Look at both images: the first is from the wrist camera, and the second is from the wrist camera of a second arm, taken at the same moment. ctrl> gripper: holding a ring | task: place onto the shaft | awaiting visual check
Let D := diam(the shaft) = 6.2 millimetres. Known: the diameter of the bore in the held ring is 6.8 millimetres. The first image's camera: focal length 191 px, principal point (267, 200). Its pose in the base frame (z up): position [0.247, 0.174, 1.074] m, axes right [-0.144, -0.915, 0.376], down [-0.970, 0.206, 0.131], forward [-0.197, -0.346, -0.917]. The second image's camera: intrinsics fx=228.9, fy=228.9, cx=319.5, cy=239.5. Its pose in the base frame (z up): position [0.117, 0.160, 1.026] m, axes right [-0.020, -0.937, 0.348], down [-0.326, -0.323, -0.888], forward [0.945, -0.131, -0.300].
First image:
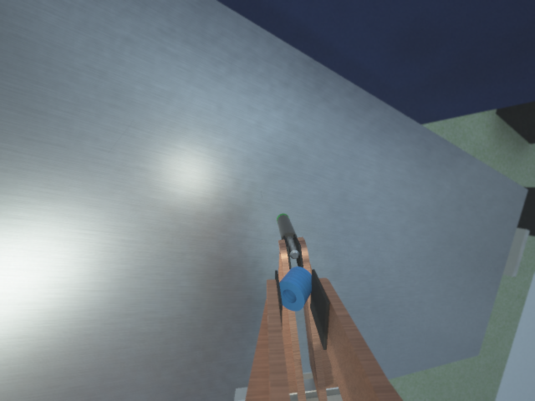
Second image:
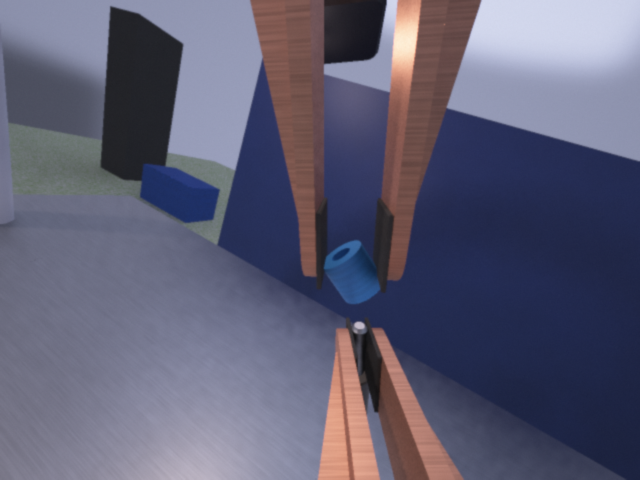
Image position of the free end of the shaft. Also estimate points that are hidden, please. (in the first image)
(295, 255)

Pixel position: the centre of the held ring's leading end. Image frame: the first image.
(301, 279)

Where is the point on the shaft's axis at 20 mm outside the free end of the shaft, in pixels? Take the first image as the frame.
(301, 275)

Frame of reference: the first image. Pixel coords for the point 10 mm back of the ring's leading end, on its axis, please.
(293, 290)

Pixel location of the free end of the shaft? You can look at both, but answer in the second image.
(359, 325)

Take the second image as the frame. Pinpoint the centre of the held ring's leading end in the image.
(363, 288)

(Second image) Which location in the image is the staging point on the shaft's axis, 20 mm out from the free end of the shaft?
(362, 279)

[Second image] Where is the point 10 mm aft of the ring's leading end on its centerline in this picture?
(347, 265)

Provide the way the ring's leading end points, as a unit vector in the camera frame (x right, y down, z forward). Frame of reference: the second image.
[0.55, 0.80, 0.23]

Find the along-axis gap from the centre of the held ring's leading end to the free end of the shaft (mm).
19 mm

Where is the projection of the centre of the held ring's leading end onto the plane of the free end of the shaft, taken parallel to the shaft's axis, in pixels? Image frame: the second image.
(360, 332)

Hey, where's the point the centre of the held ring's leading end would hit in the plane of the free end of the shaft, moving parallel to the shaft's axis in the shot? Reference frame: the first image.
(295, 260)

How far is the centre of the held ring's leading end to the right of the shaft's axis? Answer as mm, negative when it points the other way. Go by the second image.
+1

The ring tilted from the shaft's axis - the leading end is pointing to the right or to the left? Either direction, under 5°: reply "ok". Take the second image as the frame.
Right

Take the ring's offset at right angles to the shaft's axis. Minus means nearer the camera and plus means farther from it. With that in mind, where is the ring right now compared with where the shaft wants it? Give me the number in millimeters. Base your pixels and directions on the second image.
-3 mm

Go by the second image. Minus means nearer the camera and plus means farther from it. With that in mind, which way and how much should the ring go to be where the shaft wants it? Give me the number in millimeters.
+3 mm
